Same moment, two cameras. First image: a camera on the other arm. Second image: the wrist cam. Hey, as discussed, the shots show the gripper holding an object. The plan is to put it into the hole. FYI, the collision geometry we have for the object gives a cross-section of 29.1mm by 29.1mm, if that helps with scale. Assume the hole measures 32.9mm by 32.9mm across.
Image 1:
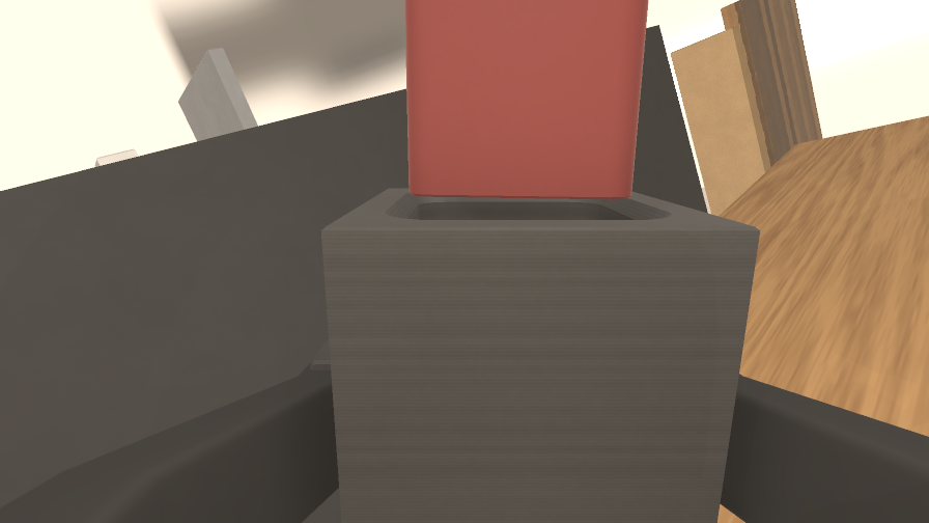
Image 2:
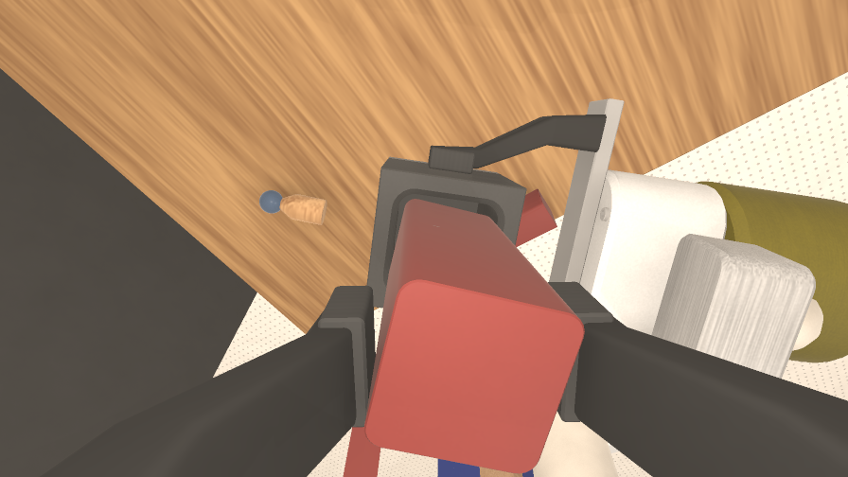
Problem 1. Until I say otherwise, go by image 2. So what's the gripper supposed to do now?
Turn the object 6 degrees anticlockwise, as seen from its tail end. Then slide it straight in.
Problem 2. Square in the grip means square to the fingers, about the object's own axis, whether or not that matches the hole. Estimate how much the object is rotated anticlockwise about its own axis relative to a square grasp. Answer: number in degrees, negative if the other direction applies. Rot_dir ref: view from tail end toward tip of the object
-15
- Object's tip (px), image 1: [517, 187]
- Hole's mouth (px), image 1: [517, 201]
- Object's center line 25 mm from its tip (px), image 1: [522, 10]
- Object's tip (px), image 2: [440, 250]
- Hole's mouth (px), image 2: [443, 249]
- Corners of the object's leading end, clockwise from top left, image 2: [407, 196], [496, 217], [471, 301], [386, 281]
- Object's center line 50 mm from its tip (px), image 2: [455, 311]
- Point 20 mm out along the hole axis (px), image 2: [447, 267]
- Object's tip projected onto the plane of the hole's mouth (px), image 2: [440, 248]
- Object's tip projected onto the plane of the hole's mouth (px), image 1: [516, 200]
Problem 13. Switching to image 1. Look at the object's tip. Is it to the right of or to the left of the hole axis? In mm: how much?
Left, 0.1 mm
